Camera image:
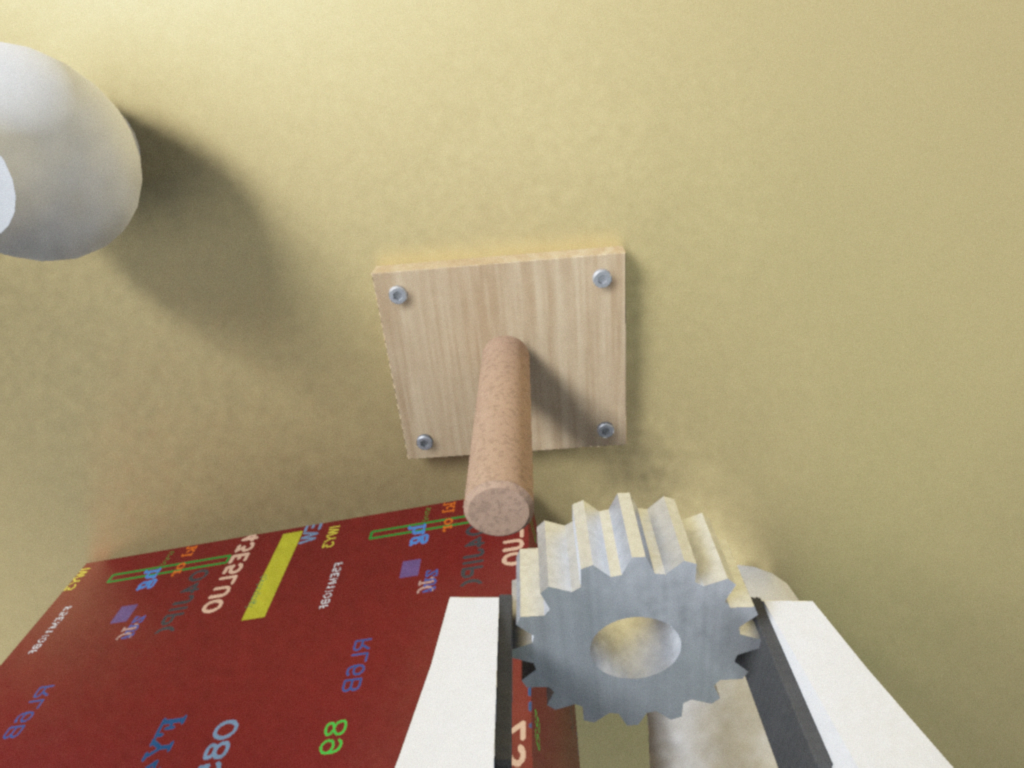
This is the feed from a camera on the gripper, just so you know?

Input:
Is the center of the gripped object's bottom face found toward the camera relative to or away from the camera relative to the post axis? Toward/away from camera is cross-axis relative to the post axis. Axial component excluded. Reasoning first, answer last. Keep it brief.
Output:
Leading end at (621, 579), post at (498, 512)
Gap along the axis ≈ 7.9 mm
Pushed straight on, it lands at (614, 544)
Its miss has a component of 40.2 px away from the camera
Scale that way ≈ 4.69 px/mm
Offset = 40.2 / 4.69 = 8.6 mm
Final answer: Away
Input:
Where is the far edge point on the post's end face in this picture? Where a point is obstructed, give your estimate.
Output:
(501, 535)
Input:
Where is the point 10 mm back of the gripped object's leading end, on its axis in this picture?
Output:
(631, 632)
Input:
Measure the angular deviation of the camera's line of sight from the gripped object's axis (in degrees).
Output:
47°
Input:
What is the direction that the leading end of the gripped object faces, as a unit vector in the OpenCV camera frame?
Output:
[0.01, -0.48, 0.88]
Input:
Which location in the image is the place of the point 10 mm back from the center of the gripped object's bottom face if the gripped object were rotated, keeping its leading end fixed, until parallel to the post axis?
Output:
(631, 631)
